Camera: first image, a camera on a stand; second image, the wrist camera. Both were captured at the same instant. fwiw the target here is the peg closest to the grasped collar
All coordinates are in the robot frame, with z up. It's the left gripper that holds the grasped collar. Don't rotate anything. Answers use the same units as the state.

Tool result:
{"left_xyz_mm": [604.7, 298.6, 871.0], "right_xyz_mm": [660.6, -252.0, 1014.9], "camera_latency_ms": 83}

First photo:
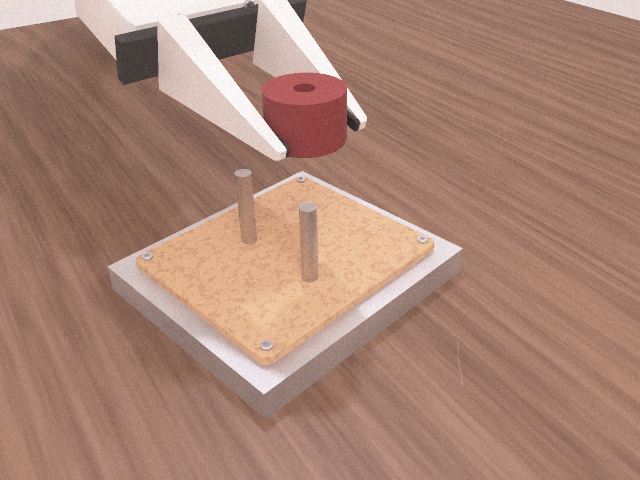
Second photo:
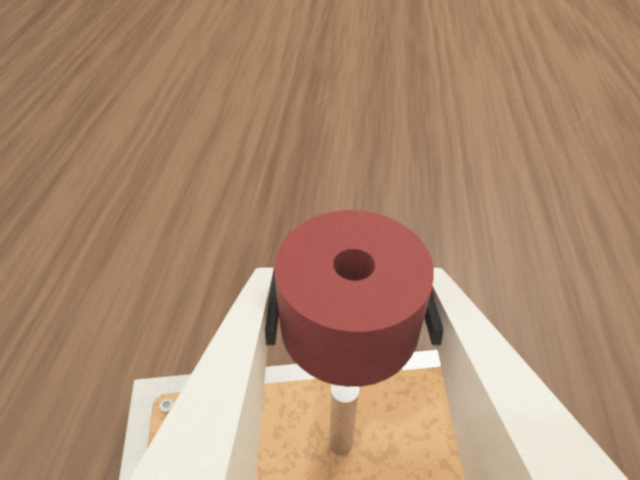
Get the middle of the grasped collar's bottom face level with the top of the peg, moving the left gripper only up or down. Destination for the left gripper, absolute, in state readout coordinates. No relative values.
[604.7, 298.6, 839.1]
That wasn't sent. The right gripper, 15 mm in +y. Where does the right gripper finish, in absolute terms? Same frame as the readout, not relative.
[660.6, -237.0, 1014.9]
